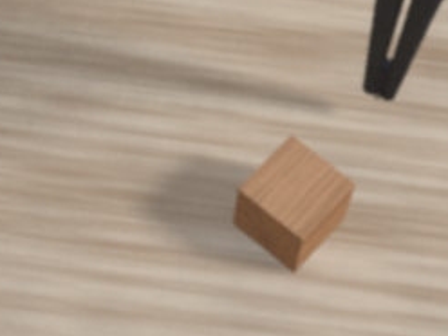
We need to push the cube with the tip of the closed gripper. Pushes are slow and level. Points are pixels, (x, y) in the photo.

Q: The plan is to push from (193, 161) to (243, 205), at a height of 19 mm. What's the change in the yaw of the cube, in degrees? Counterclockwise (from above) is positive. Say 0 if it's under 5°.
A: 20
